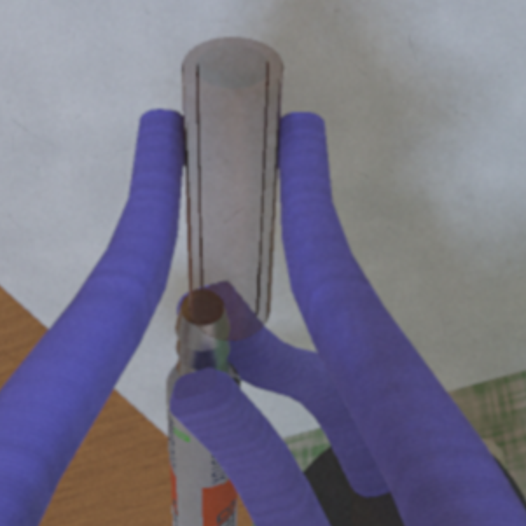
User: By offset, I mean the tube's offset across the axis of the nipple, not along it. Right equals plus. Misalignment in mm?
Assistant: 4.9 mm

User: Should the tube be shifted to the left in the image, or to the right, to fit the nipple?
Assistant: It should be shifted to the left.

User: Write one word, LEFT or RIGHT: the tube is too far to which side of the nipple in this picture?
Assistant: RIGHT
